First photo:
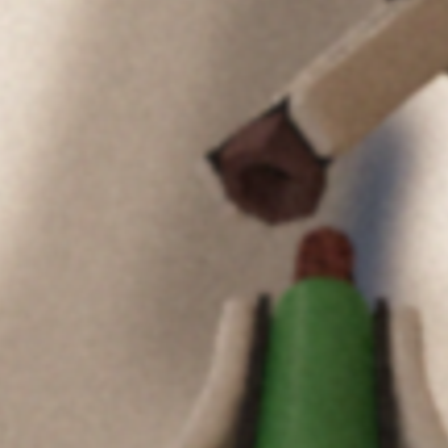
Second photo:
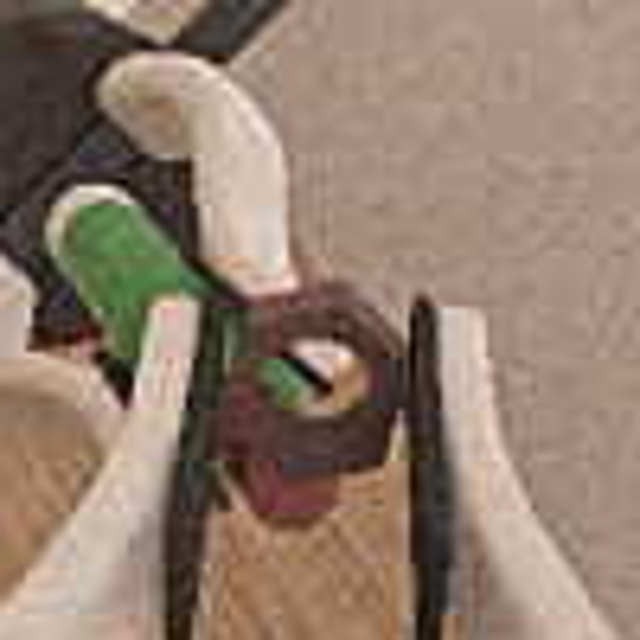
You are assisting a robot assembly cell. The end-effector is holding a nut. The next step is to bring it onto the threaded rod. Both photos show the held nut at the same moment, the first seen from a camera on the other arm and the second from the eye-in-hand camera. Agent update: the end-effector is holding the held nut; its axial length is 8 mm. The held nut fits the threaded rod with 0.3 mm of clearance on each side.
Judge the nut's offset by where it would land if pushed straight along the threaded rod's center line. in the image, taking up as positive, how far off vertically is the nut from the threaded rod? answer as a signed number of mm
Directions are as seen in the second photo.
+13.8 mm
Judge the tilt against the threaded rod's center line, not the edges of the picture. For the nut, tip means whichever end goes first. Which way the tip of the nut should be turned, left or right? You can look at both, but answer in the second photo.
It should be turned to the left.
